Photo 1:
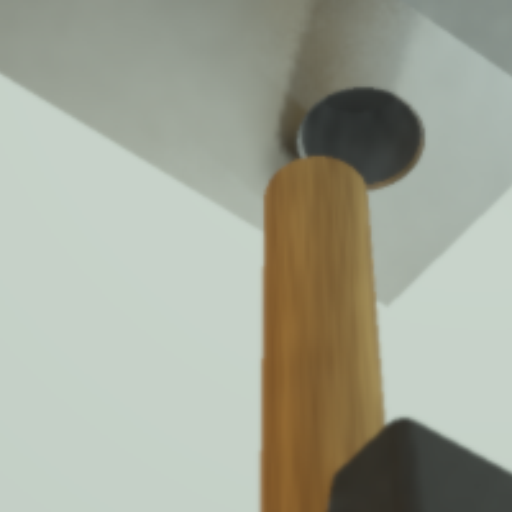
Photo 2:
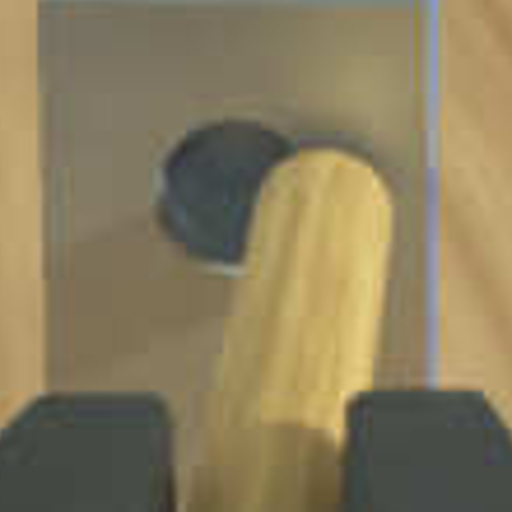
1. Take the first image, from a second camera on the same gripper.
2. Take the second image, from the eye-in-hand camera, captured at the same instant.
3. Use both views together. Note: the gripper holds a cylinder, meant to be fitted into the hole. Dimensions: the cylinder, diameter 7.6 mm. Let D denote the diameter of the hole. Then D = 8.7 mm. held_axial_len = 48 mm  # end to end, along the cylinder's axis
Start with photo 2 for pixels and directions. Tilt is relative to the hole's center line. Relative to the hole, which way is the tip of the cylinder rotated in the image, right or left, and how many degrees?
Right, 2 degrees

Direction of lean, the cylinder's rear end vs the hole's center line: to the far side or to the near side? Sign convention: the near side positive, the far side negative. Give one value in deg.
-1

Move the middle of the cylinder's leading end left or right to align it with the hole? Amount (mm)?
left, 5.1 mm

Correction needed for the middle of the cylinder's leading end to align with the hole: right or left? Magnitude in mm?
left, 5.1 mm
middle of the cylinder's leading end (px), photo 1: [316, 199]
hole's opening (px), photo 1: [361, 140]
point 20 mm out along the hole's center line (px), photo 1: [369, 326]
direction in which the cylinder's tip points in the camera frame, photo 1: [-0.11, -0.45, 0.89]
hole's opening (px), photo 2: [234, 196]
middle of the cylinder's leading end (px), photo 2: [324, 213]
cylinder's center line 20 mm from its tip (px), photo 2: [293, 386]
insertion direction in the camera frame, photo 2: [0.04, -0.22, 0.97]
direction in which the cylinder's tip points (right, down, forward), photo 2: [0.07, -0.23, 0.97]
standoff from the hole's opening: 1.8 mm
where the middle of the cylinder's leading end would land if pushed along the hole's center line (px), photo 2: [325, 200]
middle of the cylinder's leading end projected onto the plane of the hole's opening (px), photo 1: [316, 184]
